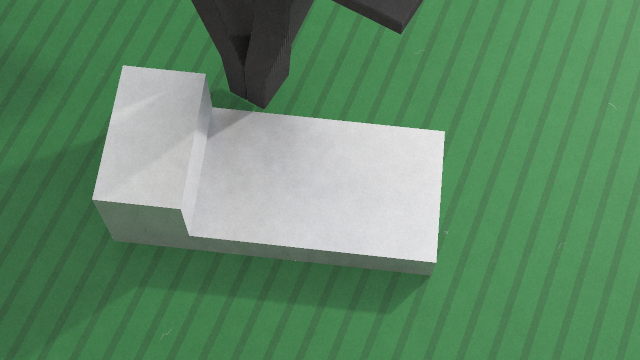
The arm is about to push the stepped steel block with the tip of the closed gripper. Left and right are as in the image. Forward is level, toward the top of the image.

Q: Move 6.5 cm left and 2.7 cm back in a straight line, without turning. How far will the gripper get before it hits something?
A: About 0.7 cm
